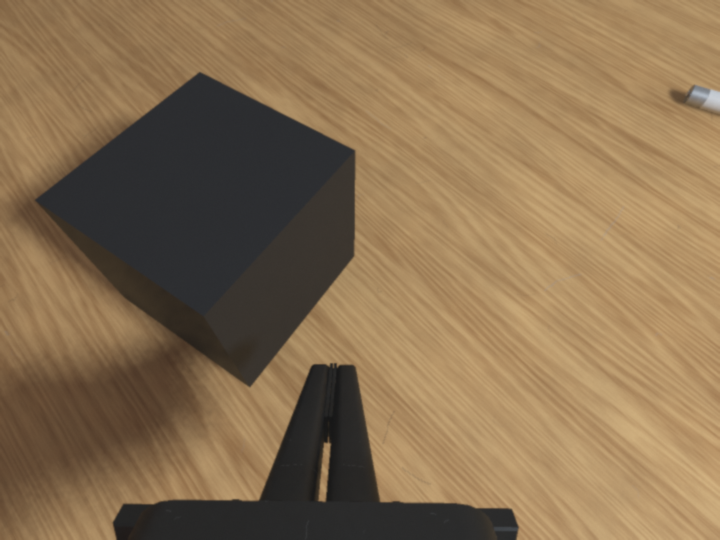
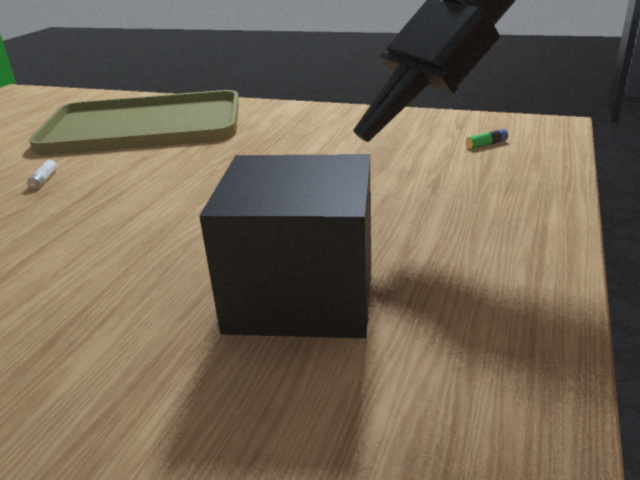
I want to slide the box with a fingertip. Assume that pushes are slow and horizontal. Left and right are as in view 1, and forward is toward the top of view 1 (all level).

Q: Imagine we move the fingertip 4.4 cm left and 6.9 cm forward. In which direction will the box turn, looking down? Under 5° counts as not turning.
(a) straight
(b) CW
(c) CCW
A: a

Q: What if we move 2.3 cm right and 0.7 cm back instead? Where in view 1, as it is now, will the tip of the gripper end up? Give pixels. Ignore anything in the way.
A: (397, 393)

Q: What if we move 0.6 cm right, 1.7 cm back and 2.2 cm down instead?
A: (351, 435)
